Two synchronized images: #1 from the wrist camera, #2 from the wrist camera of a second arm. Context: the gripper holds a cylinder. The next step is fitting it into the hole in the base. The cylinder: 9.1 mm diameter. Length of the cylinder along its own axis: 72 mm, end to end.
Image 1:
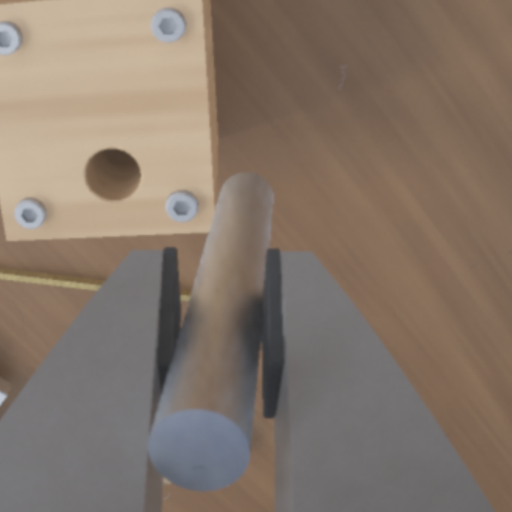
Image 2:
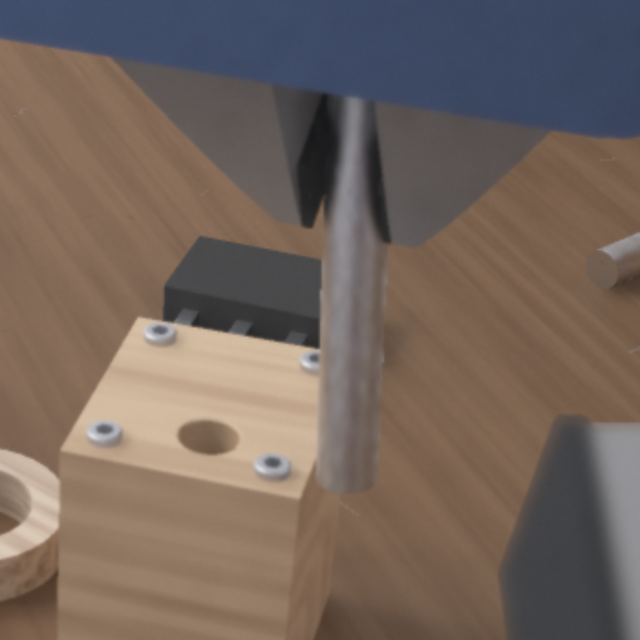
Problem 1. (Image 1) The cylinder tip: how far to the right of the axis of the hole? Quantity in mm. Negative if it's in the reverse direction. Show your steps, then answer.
Tip at (246, 197), hole at (113, 175)
Gap along the axis ≈ 0.7 mm
Pushed straight in, it lands at (246, 196)
Its miss has a component of 135.4 px right
Scale that way ≈ 5.87 px/mm
Offset = 135.4 / 5.87 = 23.1 mm
So: 23.1
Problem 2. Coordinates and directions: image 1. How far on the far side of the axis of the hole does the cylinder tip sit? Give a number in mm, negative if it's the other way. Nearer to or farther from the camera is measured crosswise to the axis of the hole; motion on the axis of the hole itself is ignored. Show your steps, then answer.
Image 1: tip at (246, 197), hole at (113, 175)
Image 2: tip at (346, 478), hole at (209, 436)
Let g be the gap along the axis, d the offset away from image 1's camera, and s the offset to the right in image 1
s ≈ 23.1 mm
In image 1 it looks -4.1 mm out along the axis: 0.38 g + 0.9 d - 0.2 s = -4.1
In image 2 it looks -5.0 mm out along the axis: 0.83 g - 0.52 d - 0.23 s = -5.0
Solving: g = 0.6 mm, d = 0.3 mm
So: 0.3
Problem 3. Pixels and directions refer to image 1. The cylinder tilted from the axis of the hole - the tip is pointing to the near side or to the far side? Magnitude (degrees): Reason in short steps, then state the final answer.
Tip at (246, 197)
50 mm back along its center line: (221, 335)
If it were straight, that would be at (256, 366)
The difference has a component of 24.2 px to the near side
At about 7.35 px/mm, that's 24.2 / 7.35 = 3.3 mm
Its rear end leans asin(3.3 / 50) = 4° that way, so its tip points to the far side
So: 4° to the far side
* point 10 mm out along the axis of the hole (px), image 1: (105, 197)
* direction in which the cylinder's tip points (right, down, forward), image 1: [0.11, -0.37, 0.92]
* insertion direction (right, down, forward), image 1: [0.03, -0.45, 0.89]
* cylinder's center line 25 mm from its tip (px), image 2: (352, 328)
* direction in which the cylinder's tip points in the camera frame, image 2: [0.05, 0.88, 0.47]
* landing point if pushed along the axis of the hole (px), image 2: (345, 482)
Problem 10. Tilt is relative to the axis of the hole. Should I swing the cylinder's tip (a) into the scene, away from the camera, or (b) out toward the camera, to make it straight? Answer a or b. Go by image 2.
a
